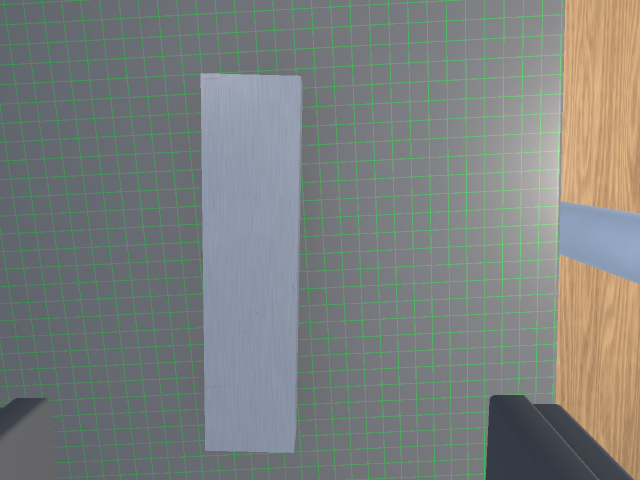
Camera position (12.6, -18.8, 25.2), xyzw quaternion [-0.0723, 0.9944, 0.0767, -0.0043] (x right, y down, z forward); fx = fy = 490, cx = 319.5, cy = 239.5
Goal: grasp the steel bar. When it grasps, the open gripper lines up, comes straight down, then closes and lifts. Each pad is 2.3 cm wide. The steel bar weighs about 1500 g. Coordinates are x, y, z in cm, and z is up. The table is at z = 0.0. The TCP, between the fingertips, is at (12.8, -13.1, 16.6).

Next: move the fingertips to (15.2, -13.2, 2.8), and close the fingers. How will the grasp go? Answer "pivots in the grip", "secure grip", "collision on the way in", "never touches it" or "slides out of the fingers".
never touches it
